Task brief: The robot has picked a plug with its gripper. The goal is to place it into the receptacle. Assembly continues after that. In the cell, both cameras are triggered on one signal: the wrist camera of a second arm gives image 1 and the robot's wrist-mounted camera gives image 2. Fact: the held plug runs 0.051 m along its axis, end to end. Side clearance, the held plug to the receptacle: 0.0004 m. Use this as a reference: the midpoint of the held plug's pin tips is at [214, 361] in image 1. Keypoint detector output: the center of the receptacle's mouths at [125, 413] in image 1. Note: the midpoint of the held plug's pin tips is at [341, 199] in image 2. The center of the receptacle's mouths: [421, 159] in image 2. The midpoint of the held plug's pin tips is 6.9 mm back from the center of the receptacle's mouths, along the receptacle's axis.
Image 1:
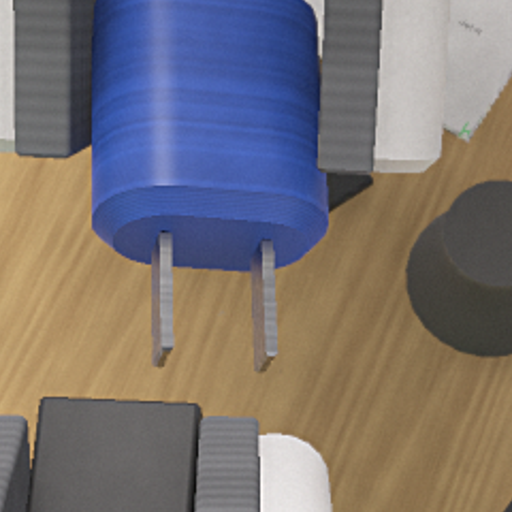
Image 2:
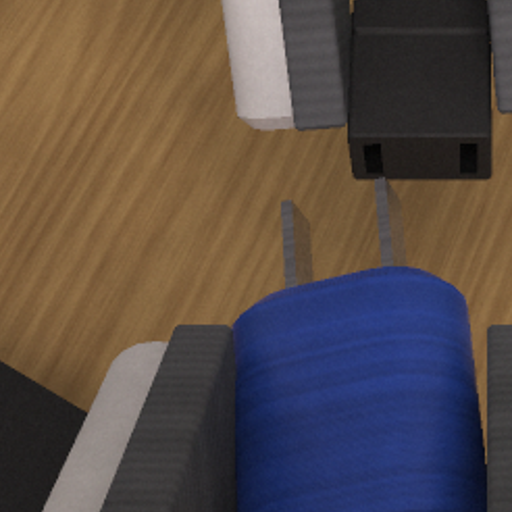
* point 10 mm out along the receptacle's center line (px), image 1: [133, 336]
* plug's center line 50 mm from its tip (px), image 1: [205, 9]
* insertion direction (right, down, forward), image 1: [-0.04, 0.94, -0.33]
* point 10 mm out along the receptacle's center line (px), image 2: [420, 222]
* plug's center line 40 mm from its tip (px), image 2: [362, 484]
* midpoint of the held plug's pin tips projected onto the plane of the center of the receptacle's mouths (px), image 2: [343, 155]
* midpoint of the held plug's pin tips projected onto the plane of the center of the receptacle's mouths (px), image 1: [210, 415]

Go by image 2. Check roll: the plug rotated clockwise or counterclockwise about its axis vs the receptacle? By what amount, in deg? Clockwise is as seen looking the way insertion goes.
counterclockwise, 16°

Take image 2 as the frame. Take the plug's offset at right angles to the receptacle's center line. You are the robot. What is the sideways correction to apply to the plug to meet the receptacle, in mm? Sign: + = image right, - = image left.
+10.3 mm

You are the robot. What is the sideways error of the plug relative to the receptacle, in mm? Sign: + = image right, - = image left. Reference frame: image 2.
-10.3 mm

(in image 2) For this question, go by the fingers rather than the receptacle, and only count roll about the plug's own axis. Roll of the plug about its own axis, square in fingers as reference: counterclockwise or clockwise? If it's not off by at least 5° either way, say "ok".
counterclockwise

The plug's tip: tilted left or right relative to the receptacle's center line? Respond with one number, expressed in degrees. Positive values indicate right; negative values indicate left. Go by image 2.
-6

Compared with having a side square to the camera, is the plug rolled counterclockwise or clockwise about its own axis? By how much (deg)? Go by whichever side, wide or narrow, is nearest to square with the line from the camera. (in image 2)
counterclockwise, 18°
